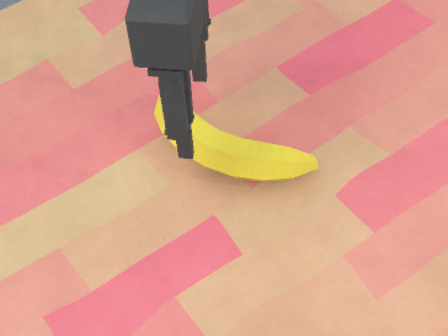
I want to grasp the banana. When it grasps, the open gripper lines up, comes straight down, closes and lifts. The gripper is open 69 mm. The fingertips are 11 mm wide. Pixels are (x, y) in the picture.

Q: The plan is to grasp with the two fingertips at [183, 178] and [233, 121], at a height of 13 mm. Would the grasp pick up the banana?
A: Yes
